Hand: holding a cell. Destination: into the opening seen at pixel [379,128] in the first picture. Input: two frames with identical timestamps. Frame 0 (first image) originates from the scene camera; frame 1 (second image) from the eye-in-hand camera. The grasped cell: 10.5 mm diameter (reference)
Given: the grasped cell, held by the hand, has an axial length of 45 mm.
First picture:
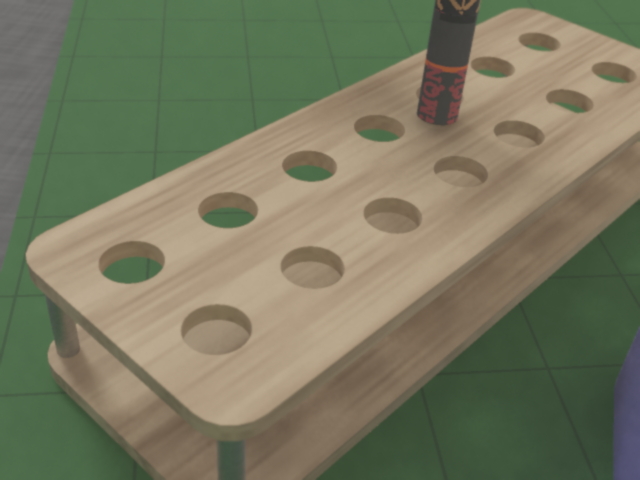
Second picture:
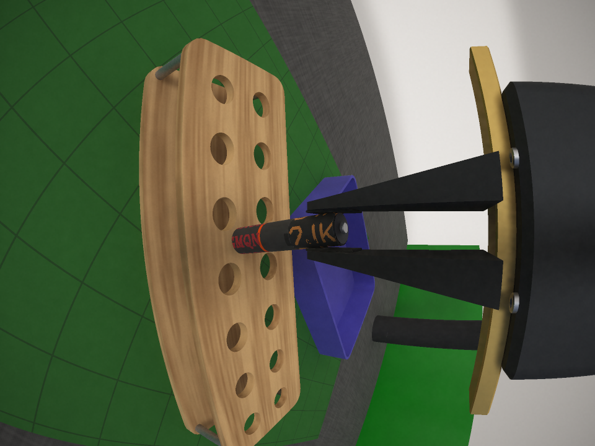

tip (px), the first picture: [436, 117]
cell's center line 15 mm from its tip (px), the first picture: [446, 60]
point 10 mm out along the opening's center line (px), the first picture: [383, 92]
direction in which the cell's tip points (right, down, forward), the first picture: [-0.09, 0.84, 0.53]
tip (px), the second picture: [241, 240]
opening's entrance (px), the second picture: [230, 279]
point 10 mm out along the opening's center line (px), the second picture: [249, 282]
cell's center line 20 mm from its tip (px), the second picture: [279, 236]
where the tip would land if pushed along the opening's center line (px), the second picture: [239, 240]
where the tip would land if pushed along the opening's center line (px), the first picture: [436, 120]
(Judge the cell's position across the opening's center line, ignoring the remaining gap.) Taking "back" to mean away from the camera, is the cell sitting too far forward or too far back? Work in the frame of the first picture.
too far back
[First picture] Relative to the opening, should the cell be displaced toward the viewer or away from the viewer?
Toward the viewer
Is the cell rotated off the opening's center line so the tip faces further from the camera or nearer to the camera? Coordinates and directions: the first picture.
nearer
